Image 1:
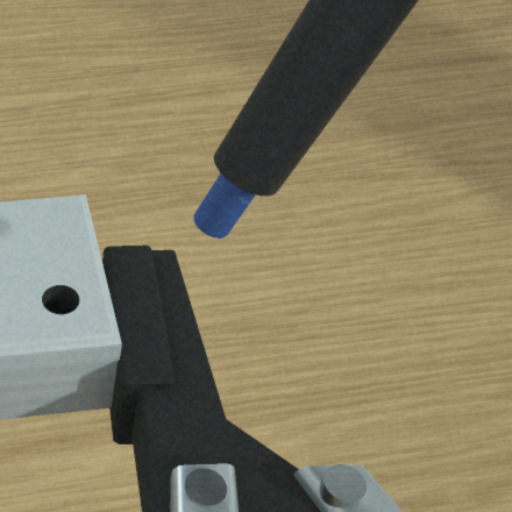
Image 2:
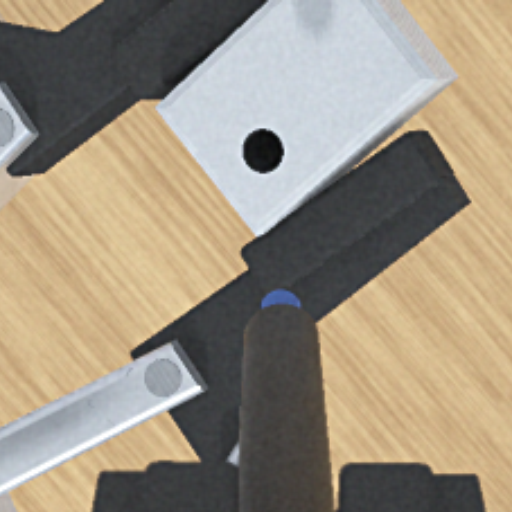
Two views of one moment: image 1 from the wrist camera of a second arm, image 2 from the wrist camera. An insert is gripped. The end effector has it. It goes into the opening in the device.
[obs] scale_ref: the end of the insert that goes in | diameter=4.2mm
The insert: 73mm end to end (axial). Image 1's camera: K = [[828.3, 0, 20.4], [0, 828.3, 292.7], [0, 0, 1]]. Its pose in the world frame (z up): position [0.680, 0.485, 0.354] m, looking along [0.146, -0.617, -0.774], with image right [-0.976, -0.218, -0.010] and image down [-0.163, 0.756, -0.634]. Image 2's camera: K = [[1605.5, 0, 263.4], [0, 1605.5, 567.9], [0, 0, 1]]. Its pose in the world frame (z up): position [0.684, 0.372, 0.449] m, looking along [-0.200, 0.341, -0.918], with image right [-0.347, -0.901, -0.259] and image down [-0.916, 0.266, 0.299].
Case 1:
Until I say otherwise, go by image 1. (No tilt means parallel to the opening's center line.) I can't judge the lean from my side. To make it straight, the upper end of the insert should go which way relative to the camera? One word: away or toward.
toward
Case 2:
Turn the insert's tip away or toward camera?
away
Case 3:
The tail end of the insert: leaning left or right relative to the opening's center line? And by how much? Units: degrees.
18° right
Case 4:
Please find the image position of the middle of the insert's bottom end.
(210, 225)
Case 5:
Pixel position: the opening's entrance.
(60, 299)
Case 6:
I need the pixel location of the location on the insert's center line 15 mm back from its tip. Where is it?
(285, 113)
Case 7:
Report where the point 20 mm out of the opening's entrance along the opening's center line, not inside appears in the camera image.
(65, 182)
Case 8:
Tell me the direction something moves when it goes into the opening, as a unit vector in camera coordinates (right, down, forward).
[0.01, 0.63, 0.78]
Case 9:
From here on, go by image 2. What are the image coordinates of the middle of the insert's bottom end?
(280, 308)
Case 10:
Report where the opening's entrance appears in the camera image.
(262, 151)
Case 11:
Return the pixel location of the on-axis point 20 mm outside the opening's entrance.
(209, 163)
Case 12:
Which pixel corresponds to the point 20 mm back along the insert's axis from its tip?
(282, 392)
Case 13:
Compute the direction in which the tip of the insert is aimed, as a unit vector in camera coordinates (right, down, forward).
[0.00, -0.52, 0.85]
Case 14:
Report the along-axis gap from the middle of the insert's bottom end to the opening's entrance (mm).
16.3
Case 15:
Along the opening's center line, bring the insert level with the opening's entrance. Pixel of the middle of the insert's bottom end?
(317, 286)
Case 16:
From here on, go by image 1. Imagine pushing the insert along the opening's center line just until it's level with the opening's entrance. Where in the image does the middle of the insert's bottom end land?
(188, 316)
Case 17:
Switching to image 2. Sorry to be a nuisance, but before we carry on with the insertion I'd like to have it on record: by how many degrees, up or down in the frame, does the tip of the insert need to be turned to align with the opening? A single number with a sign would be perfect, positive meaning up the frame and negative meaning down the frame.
-18°
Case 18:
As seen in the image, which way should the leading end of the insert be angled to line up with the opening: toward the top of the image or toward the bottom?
bottom
